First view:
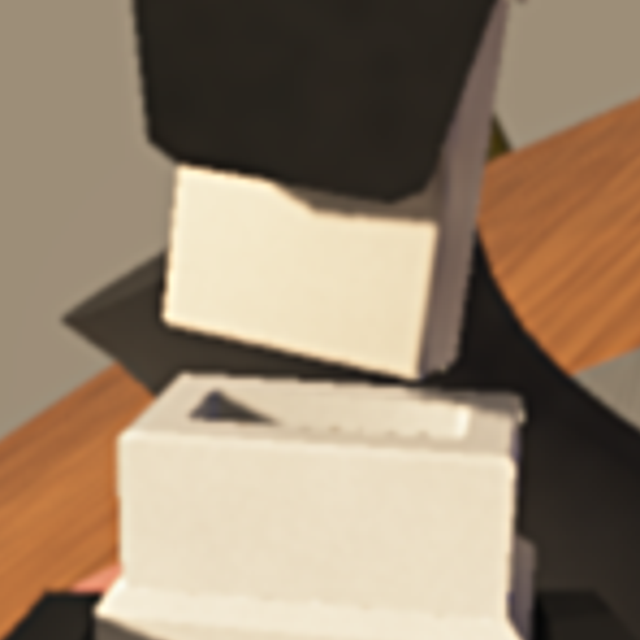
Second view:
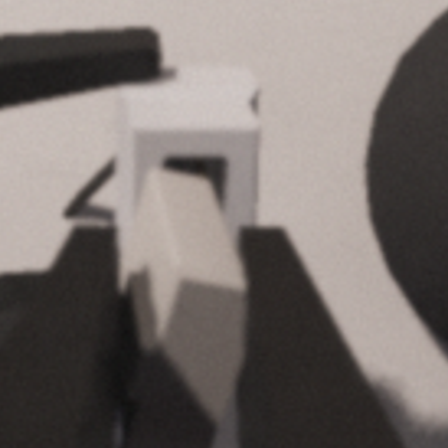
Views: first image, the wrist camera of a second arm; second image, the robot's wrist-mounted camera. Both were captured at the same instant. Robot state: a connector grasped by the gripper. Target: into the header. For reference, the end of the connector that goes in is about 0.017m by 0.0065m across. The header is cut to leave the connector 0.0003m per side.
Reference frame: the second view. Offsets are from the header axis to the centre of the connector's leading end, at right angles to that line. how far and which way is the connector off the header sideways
4 mm left
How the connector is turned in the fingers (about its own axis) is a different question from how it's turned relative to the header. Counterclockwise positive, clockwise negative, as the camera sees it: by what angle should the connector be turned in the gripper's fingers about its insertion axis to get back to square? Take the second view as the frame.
16°
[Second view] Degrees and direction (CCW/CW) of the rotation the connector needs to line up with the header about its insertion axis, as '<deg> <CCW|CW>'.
15 CCW
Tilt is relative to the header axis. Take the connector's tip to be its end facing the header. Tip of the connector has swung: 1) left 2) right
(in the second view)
1
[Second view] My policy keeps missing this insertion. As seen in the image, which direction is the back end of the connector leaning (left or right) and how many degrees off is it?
Right, 3 degrees
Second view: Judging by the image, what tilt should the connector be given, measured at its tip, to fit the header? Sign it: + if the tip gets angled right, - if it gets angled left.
3°
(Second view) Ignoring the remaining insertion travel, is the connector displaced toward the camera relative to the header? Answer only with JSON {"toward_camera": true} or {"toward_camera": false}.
{"toward_camera": true}
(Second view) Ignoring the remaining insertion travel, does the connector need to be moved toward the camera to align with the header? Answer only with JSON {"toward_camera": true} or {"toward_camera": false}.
{"toward_camera": false}
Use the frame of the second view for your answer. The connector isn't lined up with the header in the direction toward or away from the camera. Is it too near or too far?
Too near
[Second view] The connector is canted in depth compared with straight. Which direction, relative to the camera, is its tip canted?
Toward the camera
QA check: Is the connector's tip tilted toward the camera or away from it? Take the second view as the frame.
The tip is tilted 7° toward the camera.
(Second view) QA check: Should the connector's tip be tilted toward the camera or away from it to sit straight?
The tip should be tilted 7° away from the camera.
